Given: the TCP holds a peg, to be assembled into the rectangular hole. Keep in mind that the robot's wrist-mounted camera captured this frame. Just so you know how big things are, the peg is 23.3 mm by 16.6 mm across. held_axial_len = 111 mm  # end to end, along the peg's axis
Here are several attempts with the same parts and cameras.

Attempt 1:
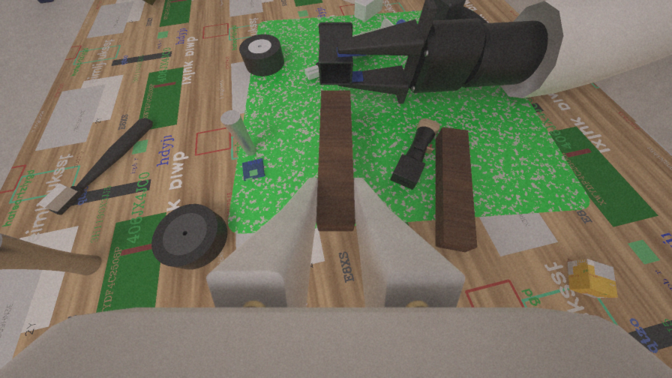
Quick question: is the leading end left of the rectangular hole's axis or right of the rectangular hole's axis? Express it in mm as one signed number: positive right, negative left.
0.0
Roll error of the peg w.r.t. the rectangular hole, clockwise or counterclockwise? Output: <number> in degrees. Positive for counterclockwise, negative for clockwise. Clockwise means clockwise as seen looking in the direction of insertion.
0
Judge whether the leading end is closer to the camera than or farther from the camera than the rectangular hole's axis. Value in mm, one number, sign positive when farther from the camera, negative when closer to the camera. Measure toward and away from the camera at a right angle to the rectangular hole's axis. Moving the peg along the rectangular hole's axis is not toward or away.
0.0
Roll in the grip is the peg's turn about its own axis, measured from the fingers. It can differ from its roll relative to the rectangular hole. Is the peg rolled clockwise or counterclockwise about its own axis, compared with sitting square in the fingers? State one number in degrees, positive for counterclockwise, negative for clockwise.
0
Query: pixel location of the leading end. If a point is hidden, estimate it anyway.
x=335, y=97
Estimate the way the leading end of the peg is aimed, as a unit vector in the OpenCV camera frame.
[0.00, -0.91, 0.42]
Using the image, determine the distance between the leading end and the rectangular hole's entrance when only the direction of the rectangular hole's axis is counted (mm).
27.9 mm

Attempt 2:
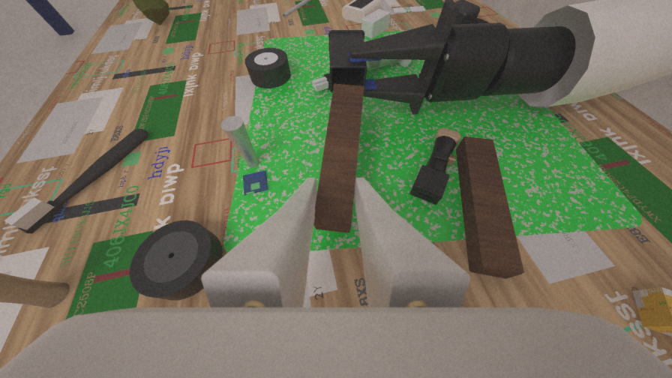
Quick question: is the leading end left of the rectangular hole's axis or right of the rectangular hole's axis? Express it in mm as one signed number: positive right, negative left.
0.3
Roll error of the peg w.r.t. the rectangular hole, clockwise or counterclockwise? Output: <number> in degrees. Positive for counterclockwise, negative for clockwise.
0
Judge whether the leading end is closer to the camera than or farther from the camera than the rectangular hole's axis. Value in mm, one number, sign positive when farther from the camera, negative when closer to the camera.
2.5
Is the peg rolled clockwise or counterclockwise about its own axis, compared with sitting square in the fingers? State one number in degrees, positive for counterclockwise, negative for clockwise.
1
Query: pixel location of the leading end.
x=348, y=92
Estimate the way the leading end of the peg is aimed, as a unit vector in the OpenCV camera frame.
[0.12, -0.93, 0.34]
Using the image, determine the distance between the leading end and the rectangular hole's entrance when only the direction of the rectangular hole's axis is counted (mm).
11.5 mm
